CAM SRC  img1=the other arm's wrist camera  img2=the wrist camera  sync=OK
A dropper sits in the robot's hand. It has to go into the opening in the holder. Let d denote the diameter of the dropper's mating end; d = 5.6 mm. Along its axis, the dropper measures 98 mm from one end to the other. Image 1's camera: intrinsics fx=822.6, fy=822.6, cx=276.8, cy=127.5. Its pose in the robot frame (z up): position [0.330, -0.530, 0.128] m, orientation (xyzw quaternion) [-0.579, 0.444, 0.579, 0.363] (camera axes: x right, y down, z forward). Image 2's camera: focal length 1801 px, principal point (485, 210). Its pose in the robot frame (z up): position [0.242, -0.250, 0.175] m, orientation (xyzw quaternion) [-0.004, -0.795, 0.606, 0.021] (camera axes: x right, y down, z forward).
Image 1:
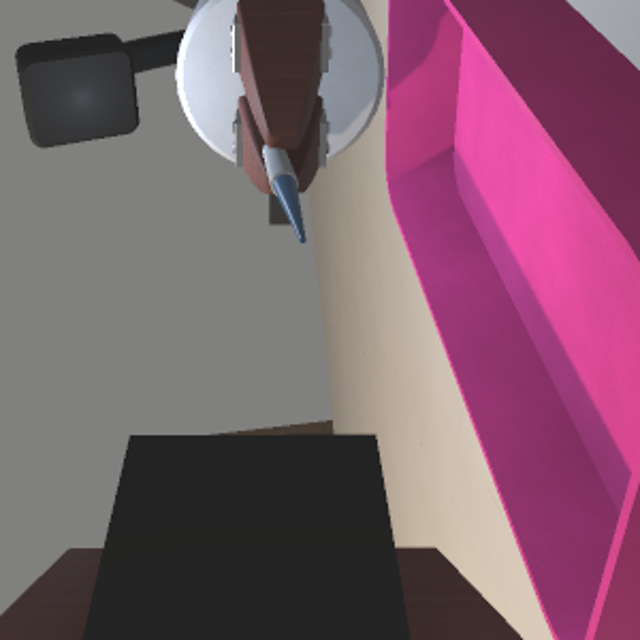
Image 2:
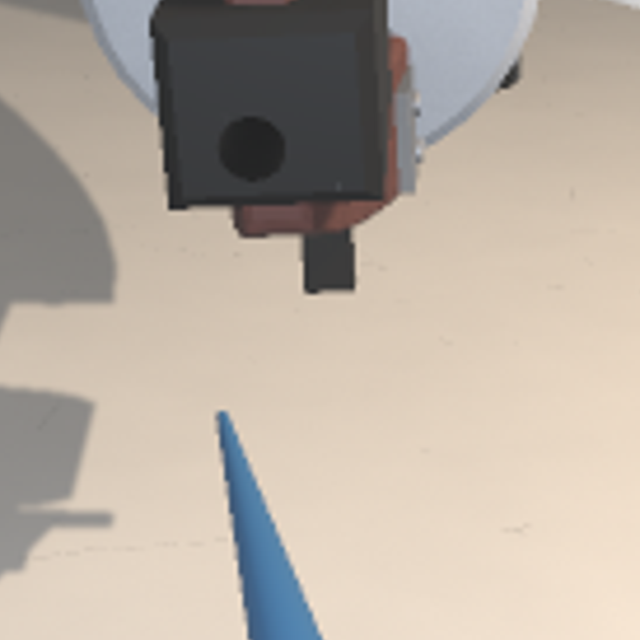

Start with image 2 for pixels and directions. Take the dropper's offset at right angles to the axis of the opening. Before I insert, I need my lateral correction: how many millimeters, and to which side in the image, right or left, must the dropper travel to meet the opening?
4 mm, left
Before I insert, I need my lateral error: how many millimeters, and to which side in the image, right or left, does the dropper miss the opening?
4 mm, right
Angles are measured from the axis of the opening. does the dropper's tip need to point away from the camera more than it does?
no
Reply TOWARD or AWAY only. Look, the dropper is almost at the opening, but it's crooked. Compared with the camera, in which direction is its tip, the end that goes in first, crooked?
AWAY
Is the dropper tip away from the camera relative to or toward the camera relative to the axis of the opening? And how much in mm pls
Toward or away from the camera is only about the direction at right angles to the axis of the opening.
2 mm away
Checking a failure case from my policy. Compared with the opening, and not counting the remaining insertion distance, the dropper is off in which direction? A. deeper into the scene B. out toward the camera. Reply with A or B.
A
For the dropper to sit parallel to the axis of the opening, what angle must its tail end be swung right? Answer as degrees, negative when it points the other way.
-11
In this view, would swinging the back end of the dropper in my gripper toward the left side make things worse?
No
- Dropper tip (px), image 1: (303, 240)
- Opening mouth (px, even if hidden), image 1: (292, 504)
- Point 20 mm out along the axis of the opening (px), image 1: (288, 383)
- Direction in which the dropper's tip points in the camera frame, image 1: [0.06, 0.14, -0.99]
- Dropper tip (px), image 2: (222, 416)
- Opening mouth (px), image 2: (252, 149)
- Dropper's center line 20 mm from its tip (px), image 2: (250, 516)
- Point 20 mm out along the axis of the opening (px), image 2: (235, 207)
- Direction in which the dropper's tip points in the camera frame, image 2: [-0.24, -0.28, 0.93]
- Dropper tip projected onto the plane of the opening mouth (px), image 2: (279, 174)
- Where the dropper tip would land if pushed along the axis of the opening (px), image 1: (323, 526)
